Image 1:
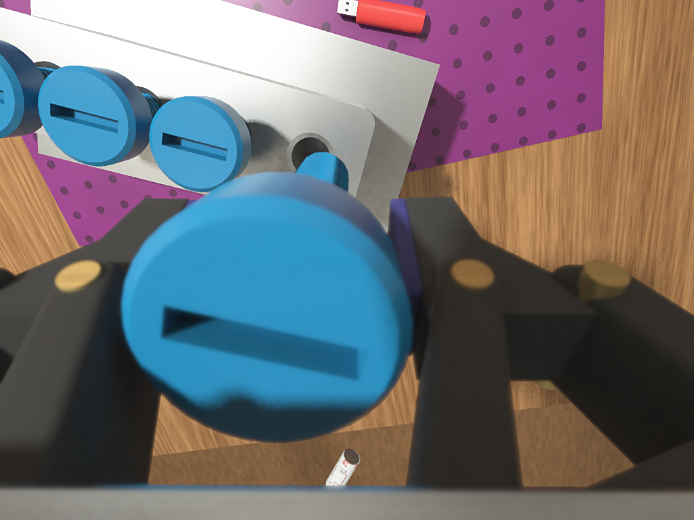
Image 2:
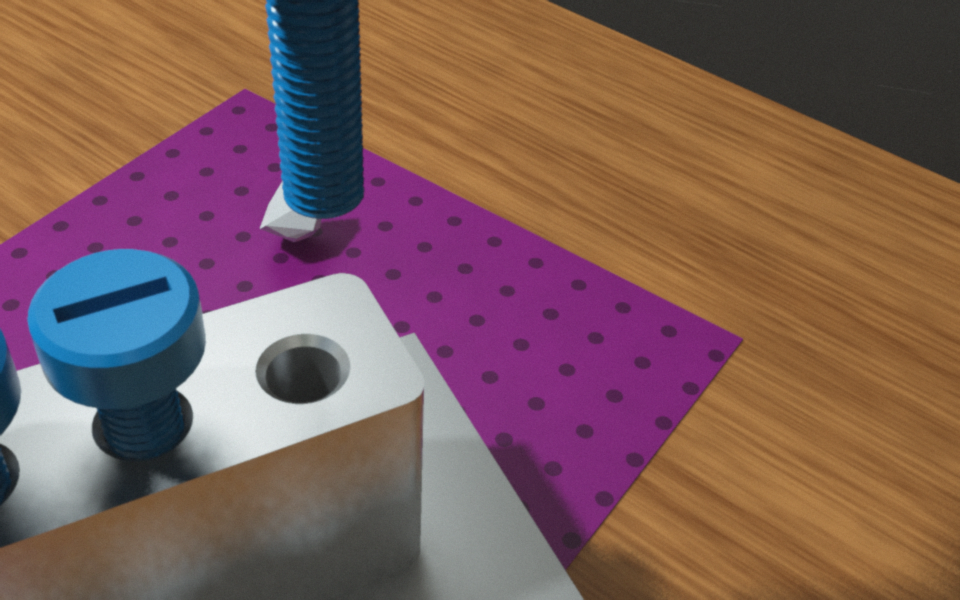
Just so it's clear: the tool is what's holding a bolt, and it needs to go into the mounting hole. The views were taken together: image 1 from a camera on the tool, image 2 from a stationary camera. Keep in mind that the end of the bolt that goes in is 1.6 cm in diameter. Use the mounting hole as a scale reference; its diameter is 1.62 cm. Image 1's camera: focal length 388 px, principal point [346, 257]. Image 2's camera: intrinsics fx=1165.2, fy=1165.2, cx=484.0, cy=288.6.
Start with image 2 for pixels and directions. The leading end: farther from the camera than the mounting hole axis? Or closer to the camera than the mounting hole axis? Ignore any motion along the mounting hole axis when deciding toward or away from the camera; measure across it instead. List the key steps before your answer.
Leading end at [323, 194], mounting hole at [303, 367]
Gap along the axis ≈ 43.7 mm
Pushed straight in, it lands at [332, 348]
Its miss has a component of 17.3 px farther from the camera
Scale that way ≈ 3.44 px/mm
Offset = 17.3 / 3.44 = 5.0 mm
Answer: farther

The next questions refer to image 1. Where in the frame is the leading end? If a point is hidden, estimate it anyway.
[323, 177]

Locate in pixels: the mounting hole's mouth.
[310, 158]

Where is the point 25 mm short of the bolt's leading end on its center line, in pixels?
[316, 197]

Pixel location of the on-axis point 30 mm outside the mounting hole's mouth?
[301, 171]

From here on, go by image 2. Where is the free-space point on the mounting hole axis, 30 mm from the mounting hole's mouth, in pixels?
[294, 266]

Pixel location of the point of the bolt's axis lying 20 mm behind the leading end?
[318, 108]

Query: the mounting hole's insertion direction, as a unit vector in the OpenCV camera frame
[-0.05, 0.71, 0.70]

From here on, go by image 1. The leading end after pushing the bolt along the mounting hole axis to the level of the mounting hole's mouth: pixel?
[330, 156]

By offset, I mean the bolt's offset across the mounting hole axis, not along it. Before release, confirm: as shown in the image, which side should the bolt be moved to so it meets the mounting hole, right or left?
Left

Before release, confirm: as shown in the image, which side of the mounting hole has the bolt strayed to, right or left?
Right
